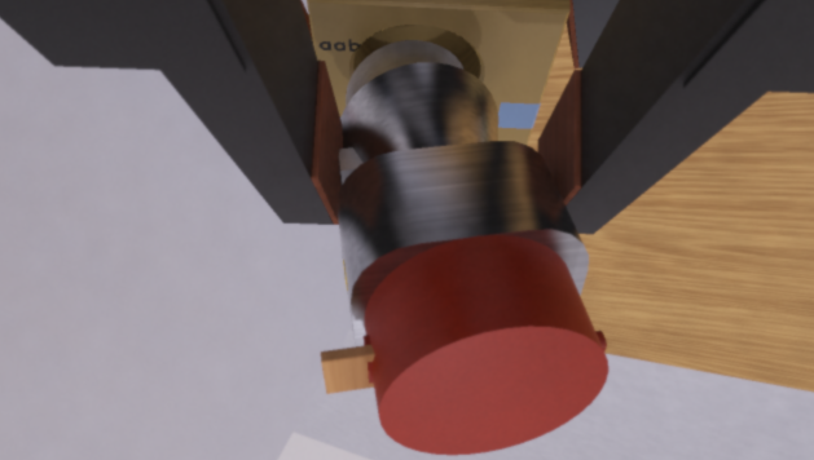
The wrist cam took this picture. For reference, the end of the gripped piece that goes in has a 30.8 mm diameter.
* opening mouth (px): (416, 74)
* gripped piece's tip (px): (406, 94)
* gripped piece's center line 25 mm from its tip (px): (425, 157)
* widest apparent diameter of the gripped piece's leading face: 118 px
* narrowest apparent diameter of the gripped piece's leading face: 99 px
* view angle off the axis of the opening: 50 degrees
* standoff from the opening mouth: 5.5 mm
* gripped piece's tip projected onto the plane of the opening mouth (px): (407, 76)

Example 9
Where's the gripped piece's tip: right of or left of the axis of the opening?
left

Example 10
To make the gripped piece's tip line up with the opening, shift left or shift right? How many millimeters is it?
2.3 mm right

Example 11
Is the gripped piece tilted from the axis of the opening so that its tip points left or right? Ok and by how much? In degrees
11 degrees left

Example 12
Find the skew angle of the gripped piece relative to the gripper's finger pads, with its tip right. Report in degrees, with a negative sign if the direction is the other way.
-12

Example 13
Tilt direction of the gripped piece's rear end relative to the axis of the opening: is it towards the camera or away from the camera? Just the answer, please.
towards

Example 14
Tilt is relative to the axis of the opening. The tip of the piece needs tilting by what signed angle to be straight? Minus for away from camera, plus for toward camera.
+18°

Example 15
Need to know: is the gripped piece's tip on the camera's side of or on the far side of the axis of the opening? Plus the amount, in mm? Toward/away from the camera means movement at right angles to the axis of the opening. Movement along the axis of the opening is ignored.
1.1 mm to the far side
